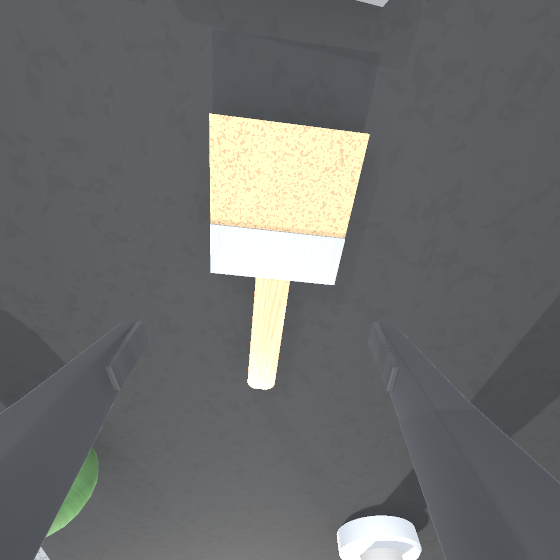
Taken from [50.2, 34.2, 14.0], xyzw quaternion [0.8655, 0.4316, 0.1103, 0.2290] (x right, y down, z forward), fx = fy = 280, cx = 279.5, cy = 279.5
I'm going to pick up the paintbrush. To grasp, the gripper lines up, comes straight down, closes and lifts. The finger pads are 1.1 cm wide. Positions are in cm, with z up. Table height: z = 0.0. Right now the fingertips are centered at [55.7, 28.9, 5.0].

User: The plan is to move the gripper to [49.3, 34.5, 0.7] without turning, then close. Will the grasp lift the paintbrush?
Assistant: No.

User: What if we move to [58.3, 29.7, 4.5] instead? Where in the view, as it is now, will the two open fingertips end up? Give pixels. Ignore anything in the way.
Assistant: [208, 352] and [410, 353]

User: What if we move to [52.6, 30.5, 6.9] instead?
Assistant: [72, 282] and [387, 282]

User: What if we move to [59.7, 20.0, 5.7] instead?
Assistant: [93, 462] and [262, 463]

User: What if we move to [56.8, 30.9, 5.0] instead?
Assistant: [200, 327] and [426, 328]
